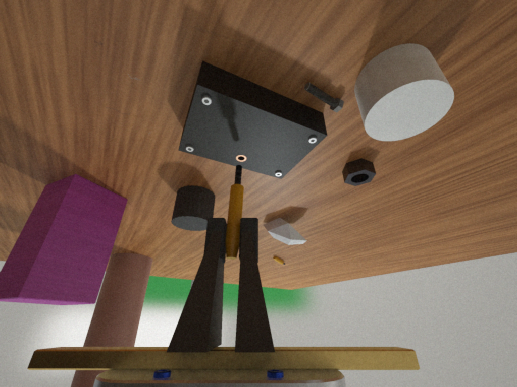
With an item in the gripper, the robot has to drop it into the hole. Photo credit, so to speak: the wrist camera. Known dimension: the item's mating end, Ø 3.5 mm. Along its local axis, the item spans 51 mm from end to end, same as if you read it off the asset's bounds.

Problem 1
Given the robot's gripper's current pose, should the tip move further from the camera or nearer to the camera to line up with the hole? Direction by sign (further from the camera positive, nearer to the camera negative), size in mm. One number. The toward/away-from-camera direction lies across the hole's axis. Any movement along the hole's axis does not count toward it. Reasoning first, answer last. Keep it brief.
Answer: Tip at (239, 165), hole at (241, 158)
Gap along the axis ≈ 9.1 mm
Pushed straight in, it lands at (239, 153)
Its miss has a component of 5.0 px nearer to the camera
Scale that way ≈ 1.06 px/mm
Offset = 5.0 / 1.06 = 4.7 mm
Answer: 4.7

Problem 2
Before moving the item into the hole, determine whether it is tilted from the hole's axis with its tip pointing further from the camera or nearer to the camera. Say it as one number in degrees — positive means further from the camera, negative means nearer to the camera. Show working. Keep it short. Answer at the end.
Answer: Tip at (239, 165)
50 mm back along its center line: (231, 254)
If it were straight, that would be at (234, 255)
The difference has a component of 0.0 px nearer to the camera
At about 0.57 px/mm, that's 0.0 / 0.57 = 0.0 mm
Its back end leans asin(0.0 / 50) = 0° that way
Answer: 0

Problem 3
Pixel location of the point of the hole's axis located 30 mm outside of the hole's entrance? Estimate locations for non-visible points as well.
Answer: (238, 203)

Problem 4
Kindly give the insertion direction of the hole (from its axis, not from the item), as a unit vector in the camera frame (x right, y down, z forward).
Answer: [0.01, -0.87, 0.49]

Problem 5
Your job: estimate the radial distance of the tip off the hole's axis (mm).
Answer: 4.8
